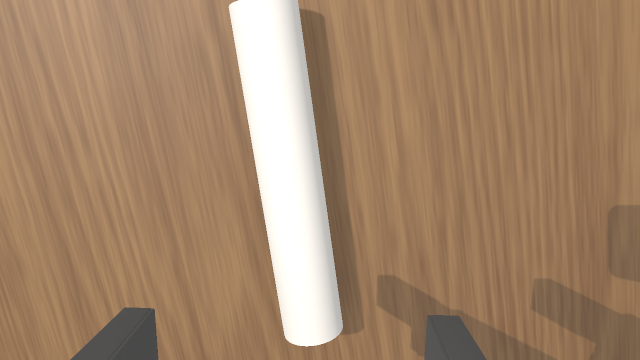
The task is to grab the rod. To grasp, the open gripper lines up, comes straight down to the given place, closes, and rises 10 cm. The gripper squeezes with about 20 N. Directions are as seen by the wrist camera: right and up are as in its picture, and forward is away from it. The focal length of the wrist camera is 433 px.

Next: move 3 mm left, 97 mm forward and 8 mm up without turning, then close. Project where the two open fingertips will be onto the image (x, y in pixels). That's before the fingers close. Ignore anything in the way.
(227, 247) and (368, 249)

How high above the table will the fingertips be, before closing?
25 mm

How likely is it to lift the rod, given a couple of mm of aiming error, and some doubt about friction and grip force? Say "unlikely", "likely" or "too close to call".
unlikely

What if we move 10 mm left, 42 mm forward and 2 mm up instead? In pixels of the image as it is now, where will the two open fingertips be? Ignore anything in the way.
(174, 288) and (366, 292)
